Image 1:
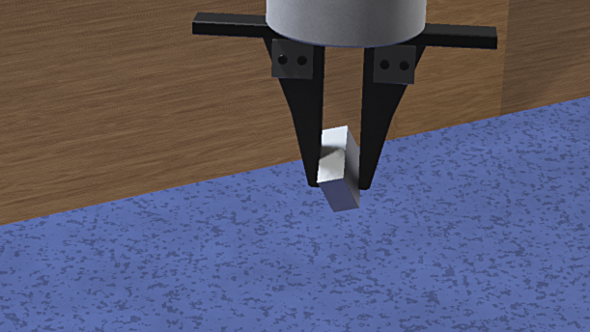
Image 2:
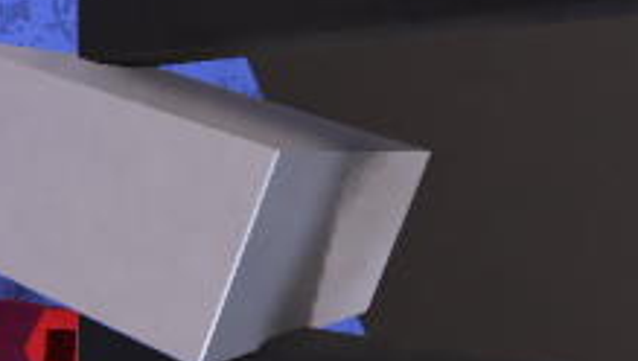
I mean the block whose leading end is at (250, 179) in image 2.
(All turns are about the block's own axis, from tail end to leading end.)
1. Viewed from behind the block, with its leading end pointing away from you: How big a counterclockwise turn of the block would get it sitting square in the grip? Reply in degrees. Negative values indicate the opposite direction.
20

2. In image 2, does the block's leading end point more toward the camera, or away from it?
Away

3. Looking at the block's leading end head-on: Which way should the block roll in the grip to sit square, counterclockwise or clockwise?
Clockwise

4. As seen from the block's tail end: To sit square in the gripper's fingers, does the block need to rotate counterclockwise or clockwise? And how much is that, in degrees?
20 degrees counterclockwise

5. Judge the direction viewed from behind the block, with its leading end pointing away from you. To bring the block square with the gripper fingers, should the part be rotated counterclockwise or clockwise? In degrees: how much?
20 degrees counterclockwise
